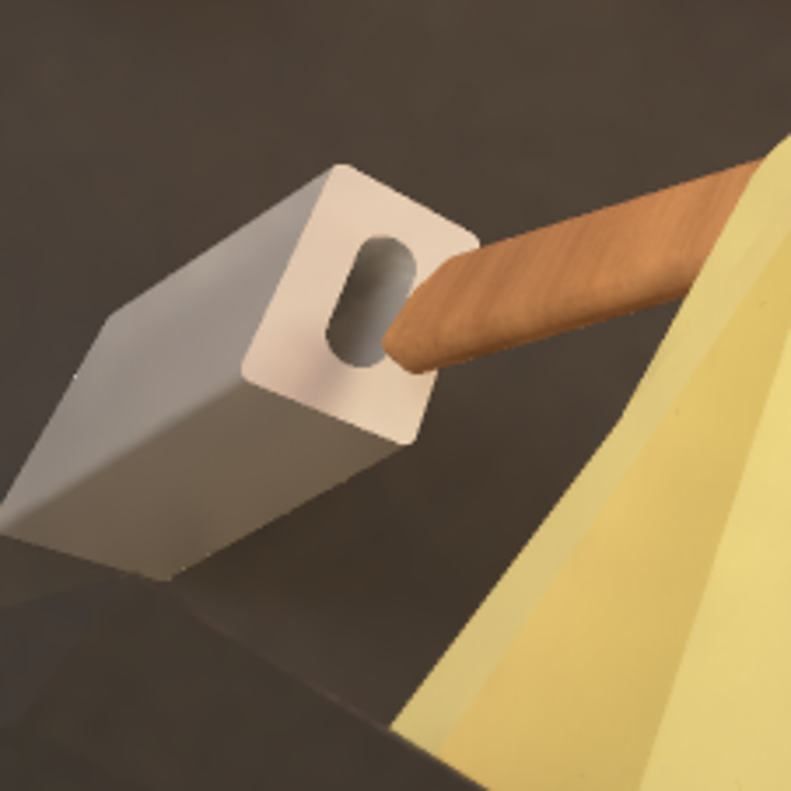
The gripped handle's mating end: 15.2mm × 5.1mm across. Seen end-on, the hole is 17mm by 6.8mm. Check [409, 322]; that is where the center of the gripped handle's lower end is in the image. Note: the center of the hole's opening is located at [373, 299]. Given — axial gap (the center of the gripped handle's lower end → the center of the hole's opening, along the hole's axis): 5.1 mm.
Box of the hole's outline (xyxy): [325, 236, 416, 367]

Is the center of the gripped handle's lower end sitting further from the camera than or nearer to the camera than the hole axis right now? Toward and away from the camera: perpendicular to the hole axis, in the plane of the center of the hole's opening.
Nearer

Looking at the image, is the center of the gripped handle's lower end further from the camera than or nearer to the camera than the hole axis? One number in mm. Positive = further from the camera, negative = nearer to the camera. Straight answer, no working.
-3

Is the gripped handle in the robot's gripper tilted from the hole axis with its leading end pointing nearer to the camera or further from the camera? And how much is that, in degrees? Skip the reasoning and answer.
Nearer, 1.2°
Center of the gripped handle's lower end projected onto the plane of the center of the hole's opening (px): [377, 341]
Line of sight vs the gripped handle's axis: 44.4°
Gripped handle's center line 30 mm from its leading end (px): [642, 251]

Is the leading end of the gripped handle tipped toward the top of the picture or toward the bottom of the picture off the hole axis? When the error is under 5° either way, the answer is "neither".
Up

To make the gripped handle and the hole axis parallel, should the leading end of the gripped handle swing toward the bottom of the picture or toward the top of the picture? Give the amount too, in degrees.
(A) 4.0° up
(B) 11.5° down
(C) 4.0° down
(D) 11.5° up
B

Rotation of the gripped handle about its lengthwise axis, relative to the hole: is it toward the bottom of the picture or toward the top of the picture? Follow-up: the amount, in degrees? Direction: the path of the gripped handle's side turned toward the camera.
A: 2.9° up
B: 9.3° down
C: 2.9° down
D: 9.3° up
D

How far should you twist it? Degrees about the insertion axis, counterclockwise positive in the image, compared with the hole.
+9.3
